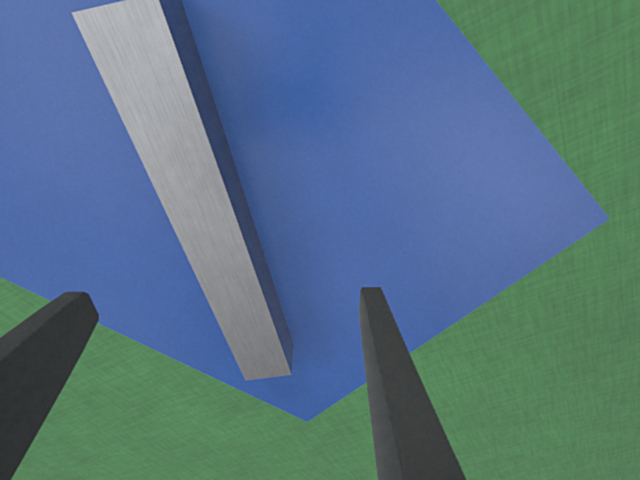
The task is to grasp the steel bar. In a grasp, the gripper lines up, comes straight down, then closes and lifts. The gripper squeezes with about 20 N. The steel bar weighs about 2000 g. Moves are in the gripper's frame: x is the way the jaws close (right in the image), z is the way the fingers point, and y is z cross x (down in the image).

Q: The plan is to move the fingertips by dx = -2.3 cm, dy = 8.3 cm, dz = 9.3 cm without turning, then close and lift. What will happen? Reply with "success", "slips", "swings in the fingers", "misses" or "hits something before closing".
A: swings in the fingers

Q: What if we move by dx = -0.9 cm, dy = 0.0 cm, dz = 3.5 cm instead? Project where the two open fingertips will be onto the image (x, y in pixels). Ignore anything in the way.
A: [117, 246] and [329, 243]

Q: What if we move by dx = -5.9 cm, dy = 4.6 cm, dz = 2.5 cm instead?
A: [32, 341] and [223, 338]

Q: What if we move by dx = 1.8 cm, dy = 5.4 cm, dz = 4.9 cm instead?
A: [213, 315] and [379, 312]

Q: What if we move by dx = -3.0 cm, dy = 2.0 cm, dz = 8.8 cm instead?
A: [135, 225] and [289, 223]

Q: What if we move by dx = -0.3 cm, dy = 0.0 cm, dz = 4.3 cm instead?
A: [140, 236] and [342, 233]

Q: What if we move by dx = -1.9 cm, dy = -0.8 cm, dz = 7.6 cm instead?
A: [130, 189] and [306, 186]

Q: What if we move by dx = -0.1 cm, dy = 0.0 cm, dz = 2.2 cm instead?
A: [121, 265] and [351, 261]
